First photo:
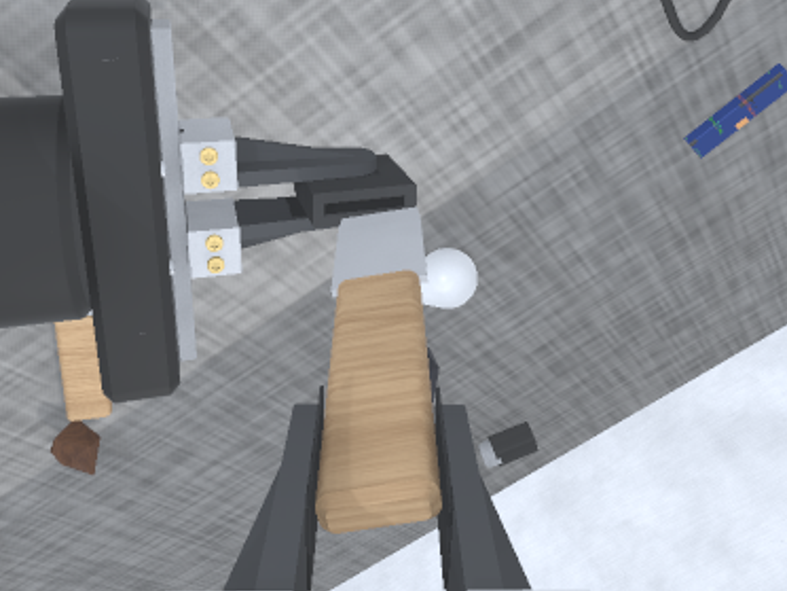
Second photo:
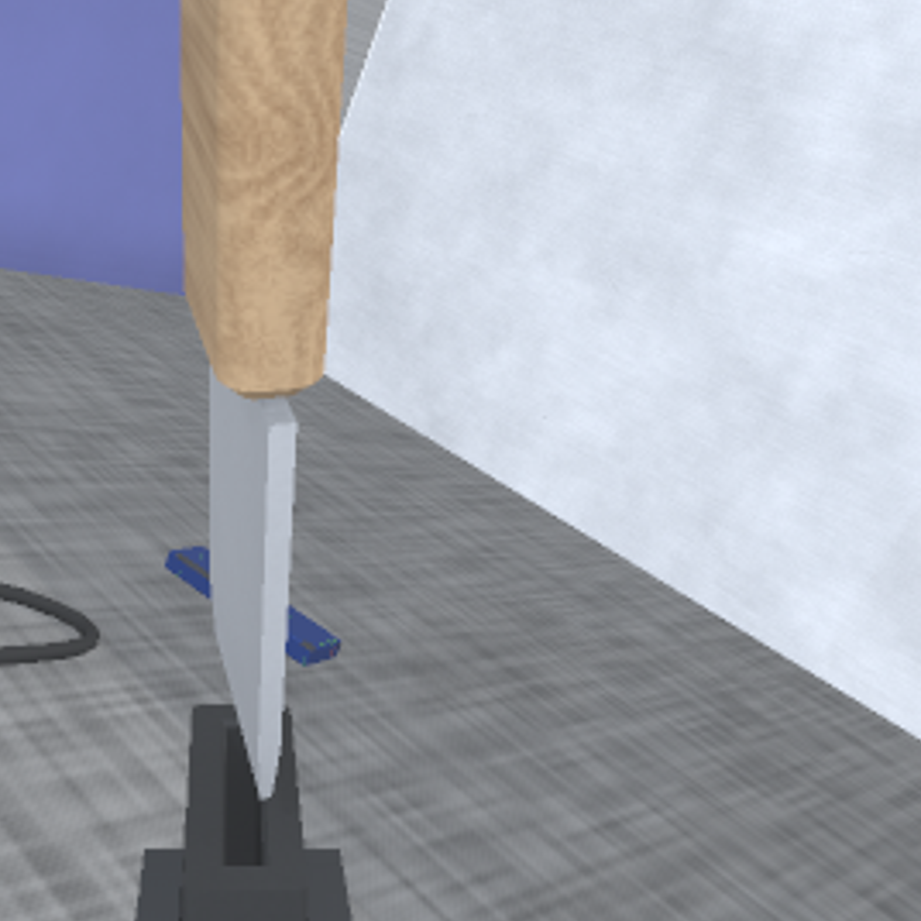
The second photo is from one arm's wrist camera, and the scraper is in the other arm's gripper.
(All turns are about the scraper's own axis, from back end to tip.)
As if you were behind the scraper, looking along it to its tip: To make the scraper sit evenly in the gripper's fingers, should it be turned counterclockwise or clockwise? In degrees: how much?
11° clockwise
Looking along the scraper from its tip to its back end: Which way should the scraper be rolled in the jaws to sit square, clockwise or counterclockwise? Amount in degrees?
11° counterclockwise
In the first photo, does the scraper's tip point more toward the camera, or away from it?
Away
